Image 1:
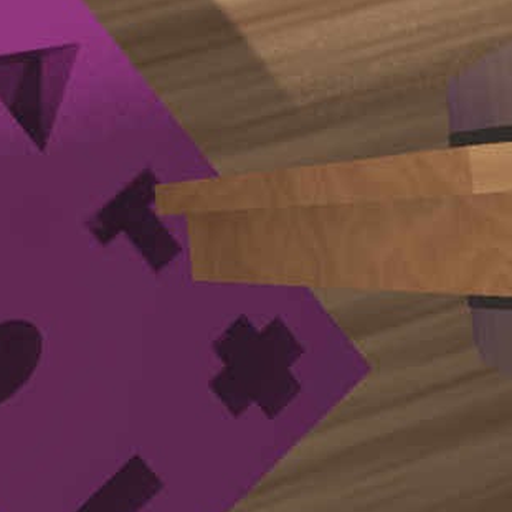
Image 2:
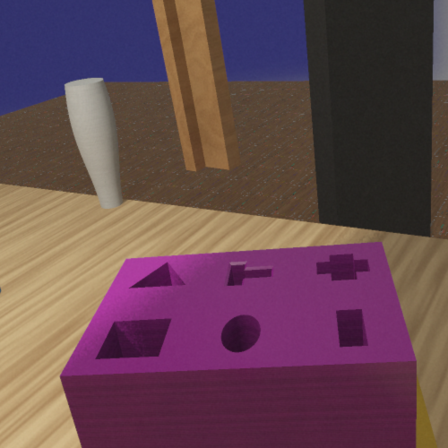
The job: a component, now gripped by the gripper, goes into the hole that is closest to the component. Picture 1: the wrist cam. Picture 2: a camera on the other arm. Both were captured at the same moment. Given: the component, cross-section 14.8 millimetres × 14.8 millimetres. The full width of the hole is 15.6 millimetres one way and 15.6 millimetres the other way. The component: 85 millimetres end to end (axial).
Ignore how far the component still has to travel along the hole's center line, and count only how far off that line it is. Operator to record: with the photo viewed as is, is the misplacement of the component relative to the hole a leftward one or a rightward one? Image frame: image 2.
Leftward

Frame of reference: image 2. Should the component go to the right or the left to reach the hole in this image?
The right

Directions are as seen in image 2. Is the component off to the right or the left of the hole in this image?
The left

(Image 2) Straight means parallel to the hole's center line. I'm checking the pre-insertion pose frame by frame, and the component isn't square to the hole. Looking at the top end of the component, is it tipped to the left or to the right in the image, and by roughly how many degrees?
To the left, about 2°

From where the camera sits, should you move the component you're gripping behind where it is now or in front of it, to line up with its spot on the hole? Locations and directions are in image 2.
Behind

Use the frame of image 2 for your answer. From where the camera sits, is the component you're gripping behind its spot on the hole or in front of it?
In front

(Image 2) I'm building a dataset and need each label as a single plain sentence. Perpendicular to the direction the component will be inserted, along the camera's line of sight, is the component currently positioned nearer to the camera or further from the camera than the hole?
It is positioned nearer to the camera.
